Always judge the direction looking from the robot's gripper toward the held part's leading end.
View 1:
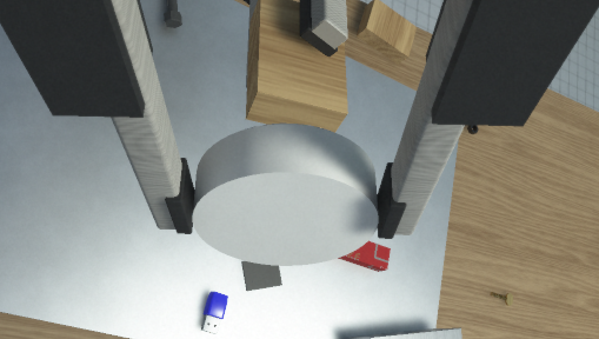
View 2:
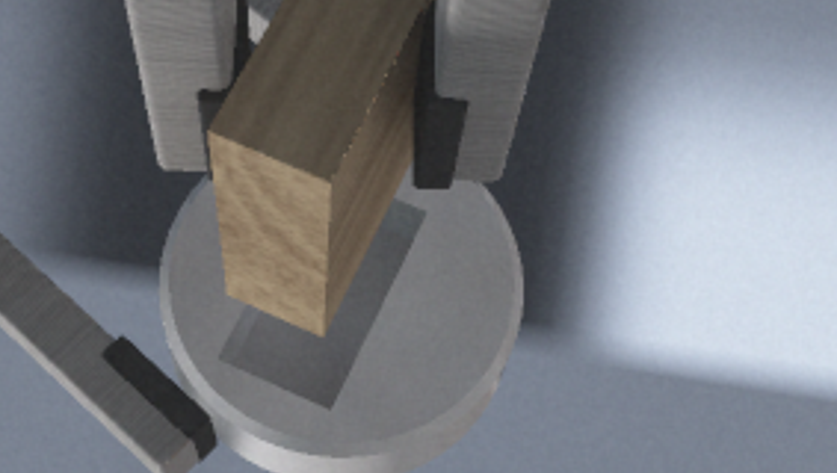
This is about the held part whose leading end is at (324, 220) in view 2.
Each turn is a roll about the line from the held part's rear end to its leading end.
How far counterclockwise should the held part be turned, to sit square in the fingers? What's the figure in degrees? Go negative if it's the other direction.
+23
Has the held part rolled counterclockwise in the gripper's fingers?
No
